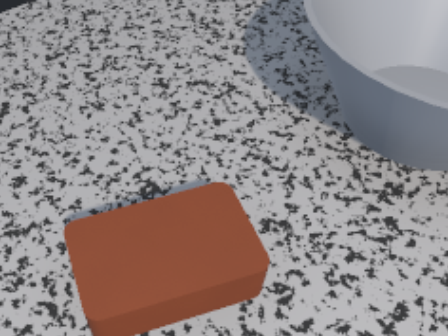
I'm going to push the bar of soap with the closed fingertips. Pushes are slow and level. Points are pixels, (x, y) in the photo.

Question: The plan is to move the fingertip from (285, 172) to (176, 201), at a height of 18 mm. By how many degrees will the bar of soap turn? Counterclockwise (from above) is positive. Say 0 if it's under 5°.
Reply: 20
